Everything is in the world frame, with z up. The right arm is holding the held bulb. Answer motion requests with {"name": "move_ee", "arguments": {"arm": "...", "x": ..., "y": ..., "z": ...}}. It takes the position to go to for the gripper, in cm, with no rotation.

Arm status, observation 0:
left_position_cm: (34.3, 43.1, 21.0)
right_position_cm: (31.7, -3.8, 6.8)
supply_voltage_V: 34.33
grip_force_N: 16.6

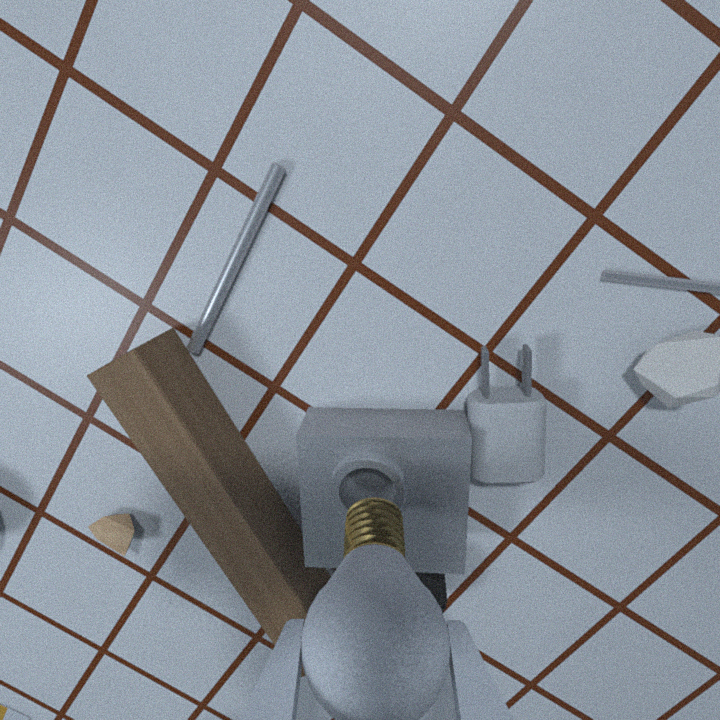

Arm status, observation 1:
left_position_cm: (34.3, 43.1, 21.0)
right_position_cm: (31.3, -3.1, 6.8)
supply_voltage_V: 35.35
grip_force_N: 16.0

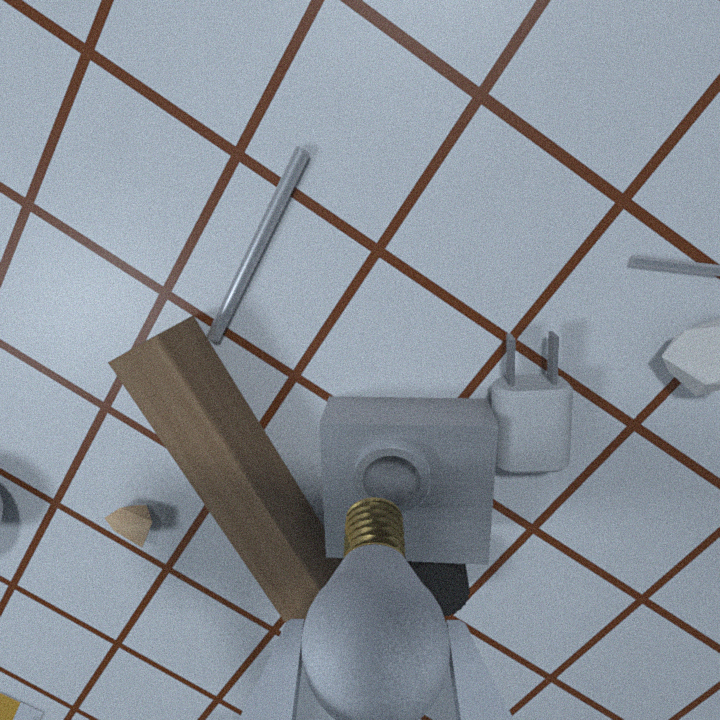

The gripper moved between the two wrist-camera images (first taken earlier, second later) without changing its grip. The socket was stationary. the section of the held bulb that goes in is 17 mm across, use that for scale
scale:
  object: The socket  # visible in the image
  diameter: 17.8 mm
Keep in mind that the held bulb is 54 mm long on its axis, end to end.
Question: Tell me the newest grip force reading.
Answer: 16.0 N
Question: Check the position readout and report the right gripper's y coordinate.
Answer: -3.1
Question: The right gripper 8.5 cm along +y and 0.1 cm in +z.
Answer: {"name": "move_ee", "arguments": {"arm": "right", "x": 31.3, "y": 5.4, "z": 6.9}}
